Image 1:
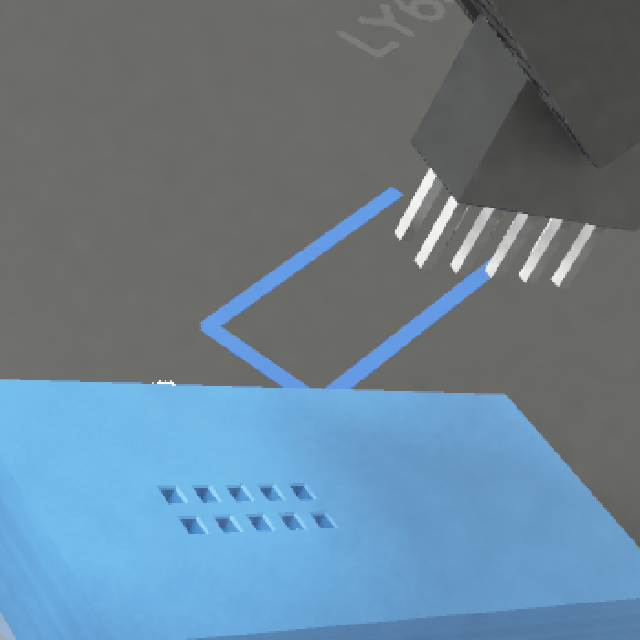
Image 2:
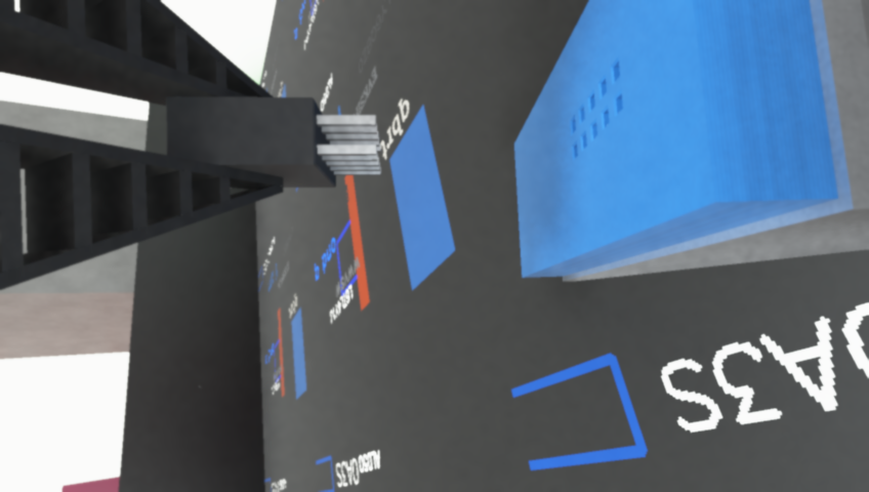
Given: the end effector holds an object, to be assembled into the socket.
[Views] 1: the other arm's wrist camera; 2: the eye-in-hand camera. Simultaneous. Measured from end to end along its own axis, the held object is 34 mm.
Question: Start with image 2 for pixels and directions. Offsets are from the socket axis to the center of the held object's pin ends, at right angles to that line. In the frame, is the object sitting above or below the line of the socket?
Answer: Below
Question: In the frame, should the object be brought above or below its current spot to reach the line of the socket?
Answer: Above
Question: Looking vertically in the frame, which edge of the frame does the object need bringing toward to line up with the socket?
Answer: The top edge
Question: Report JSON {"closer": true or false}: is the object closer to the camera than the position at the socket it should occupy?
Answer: {"closer": false}
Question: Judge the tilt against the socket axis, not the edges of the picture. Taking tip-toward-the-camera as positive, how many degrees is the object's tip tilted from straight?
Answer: -3 degrees
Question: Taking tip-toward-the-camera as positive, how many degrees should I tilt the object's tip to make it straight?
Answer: 3 degrees
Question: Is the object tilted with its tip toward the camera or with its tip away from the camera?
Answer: It's tilted 3° with its tip away from the camera.
